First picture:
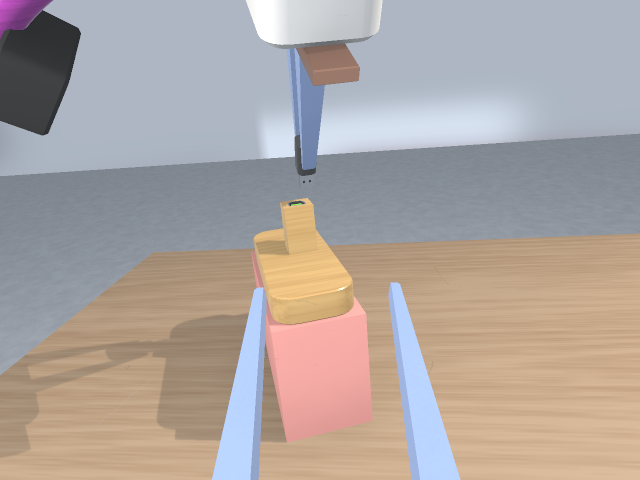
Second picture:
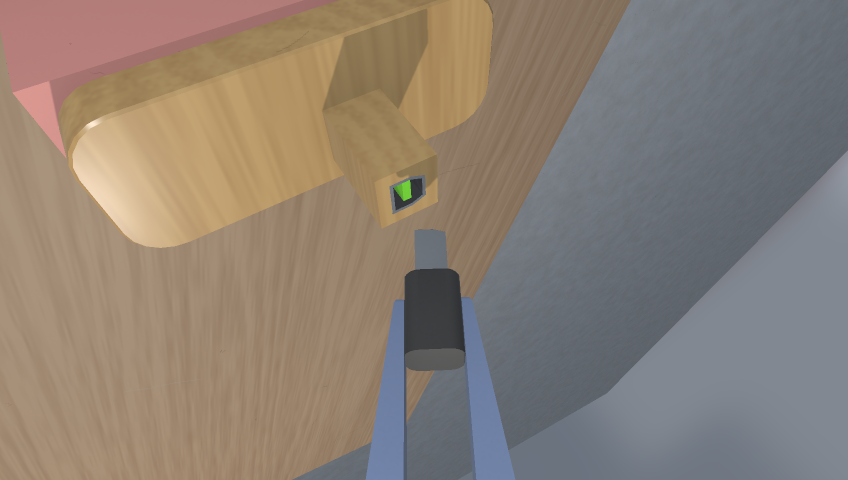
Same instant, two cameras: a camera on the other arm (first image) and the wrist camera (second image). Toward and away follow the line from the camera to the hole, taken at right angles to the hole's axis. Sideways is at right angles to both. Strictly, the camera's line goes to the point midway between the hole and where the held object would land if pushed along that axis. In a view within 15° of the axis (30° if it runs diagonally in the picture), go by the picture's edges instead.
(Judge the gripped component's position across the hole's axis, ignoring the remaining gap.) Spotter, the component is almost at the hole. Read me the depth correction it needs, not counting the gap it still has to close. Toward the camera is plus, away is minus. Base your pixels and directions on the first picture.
+1 mm
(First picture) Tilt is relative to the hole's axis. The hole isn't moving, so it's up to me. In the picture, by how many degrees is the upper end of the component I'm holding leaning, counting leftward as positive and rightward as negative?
-4°
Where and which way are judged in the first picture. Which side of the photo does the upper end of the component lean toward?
The right.
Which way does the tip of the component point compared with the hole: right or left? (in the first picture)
Left
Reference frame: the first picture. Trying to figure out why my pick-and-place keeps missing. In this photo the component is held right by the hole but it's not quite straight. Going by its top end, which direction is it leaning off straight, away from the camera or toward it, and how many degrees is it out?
Toward the camera, 29°
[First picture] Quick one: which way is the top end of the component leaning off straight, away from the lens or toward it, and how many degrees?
Toward the lens, 29°
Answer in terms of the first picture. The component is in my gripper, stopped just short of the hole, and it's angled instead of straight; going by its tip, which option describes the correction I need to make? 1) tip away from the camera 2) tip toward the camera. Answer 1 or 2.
2
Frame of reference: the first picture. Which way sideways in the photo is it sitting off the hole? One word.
right
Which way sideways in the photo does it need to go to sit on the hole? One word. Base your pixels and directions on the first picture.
left
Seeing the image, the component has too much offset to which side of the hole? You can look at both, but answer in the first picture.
The right
